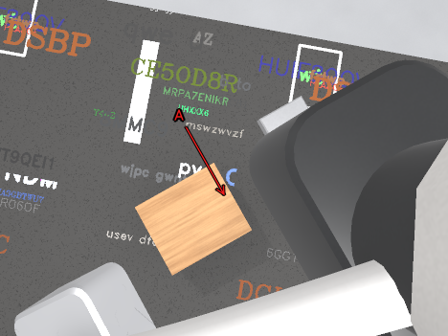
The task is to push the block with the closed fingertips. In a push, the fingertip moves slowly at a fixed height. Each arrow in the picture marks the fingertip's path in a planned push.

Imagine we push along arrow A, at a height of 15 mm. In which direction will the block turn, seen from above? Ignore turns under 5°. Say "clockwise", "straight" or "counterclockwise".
clockwise

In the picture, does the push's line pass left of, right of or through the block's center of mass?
Right of it

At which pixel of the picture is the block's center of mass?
(192, 216)

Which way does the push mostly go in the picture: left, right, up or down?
down

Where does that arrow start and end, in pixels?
From (186, 127) to (223, 194)
